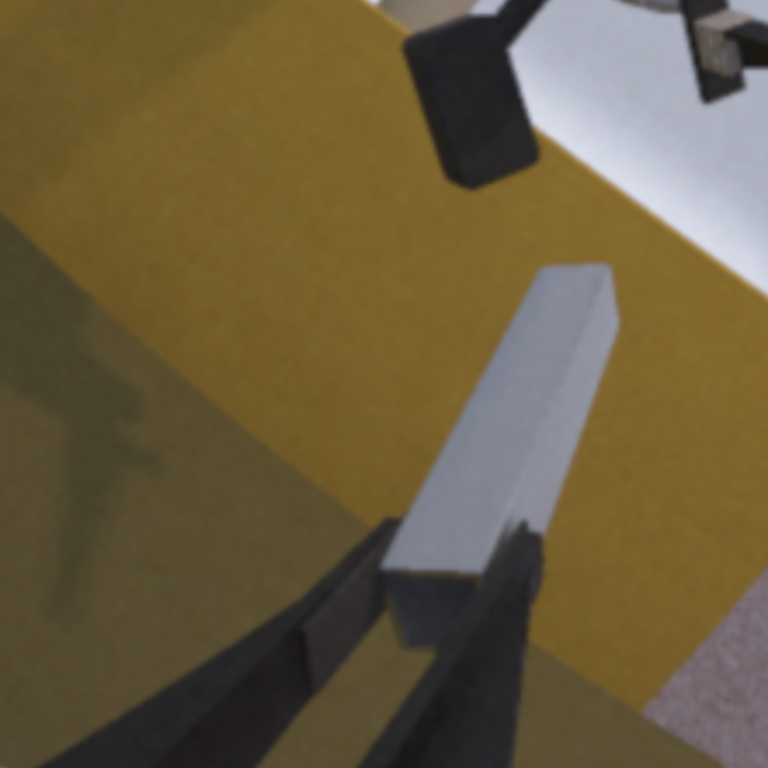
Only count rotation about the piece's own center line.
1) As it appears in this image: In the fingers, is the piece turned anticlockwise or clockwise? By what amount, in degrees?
5° anticlockwise
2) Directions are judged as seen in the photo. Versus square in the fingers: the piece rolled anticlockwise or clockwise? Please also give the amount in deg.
5° anticlockwise
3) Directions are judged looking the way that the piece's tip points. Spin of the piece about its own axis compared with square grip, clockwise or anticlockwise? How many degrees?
5° anticlockwise
